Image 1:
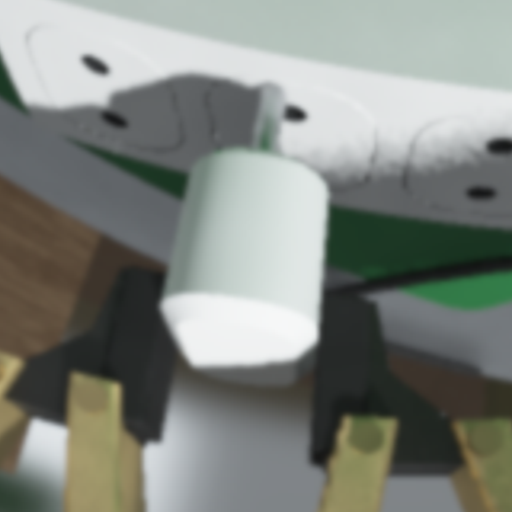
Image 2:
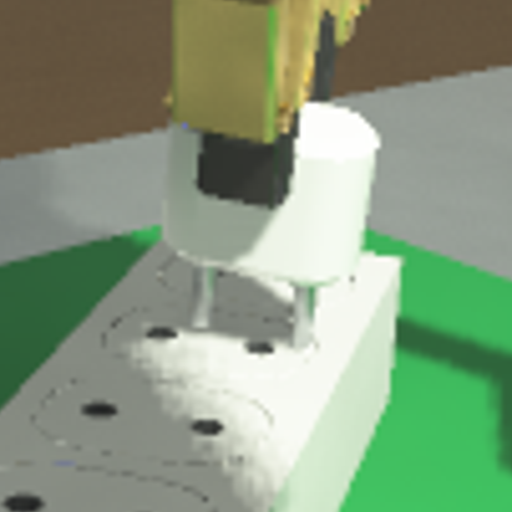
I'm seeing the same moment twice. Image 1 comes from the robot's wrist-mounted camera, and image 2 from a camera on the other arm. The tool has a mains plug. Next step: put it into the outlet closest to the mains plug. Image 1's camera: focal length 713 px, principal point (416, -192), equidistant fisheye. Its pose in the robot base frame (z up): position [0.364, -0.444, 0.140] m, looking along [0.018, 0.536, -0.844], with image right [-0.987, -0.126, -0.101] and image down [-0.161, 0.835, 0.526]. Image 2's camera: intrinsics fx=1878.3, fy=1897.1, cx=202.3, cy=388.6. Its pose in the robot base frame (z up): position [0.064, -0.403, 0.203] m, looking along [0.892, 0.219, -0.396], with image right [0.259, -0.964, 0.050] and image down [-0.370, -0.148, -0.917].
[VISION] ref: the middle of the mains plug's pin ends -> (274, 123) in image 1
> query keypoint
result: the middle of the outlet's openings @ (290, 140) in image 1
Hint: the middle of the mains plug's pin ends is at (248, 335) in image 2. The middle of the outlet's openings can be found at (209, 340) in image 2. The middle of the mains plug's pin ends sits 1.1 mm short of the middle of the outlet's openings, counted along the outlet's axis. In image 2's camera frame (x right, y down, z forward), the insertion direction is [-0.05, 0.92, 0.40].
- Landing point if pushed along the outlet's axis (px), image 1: (275, 118)
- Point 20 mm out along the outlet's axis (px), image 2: (215, 237)
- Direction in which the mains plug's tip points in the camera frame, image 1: [-0.01, -0.48, 0.88]
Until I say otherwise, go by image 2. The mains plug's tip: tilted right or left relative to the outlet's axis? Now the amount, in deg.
Left, 3°
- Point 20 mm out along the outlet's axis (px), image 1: (266, 234)
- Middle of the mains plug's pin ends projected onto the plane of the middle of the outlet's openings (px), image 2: (248, 340)
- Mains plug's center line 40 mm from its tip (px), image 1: (243, 332)
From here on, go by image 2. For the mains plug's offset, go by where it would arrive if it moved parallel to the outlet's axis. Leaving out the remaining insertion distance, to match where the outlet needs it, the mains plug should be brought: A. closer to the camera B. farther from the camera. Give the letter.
A
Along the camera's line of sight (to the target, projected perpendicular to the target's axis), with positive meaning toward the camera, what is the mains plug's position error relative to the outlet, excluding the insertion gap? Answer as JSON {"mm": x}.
{"mm": -1}
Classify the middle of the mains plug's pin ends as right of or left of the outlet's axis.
Right
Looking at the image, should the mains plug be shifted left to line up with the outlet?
Yes
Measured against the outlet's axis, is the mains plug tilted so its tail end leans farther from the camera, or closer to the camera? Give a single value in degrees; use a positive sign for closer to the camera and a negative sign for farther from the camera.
7
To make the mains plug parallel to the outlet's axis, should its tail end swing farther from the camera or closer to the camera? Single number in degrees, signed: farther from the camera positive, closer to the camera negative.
7
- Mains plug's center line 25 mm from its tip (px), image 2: (264, 212)
